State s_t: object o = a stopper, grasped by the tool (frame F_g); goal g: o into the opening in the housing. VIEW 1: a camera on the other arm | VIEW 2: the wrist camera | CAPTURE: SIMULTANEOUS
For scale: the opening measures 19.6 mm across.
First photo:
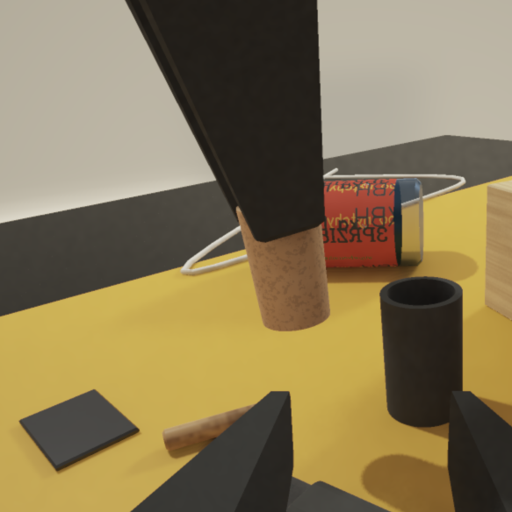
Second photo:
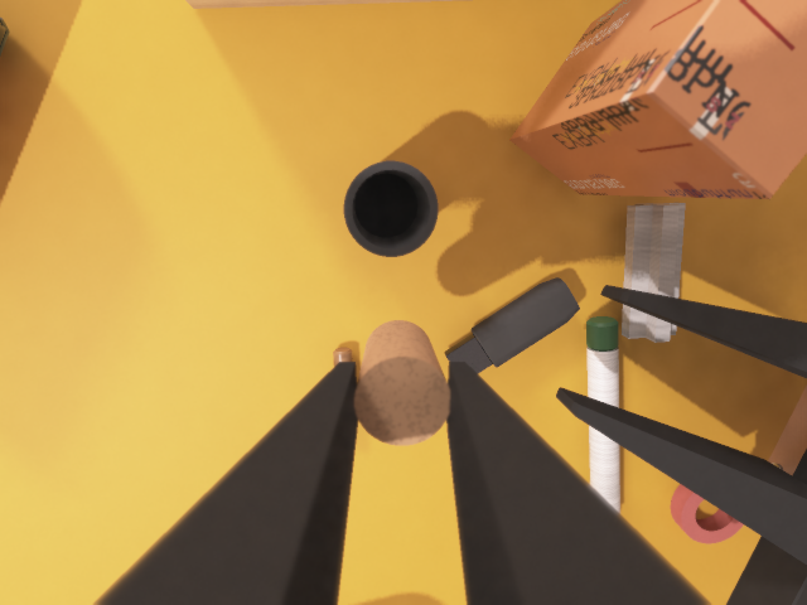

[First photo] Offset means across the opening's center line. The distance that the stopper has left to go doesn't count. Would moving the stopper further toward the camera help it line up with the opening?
No
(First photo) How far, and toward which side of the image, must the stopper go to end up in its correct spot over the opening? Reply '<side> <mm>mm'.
right 34.5mm
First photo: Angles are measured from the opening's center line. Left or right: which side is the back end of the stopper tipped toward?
Left
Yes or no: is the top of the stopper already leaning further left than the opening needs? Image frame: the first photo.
yes
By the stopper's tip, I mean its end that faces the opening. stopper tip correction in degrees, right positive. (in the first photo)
-2
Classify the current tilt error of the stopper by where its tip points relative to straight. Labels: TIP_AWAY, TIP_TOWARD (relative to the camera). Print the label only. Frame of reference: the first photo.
TIP_TOWARD
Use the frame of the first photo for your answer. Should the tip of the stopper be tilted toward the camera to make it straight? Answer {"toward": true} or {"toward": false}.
{"toward": false}
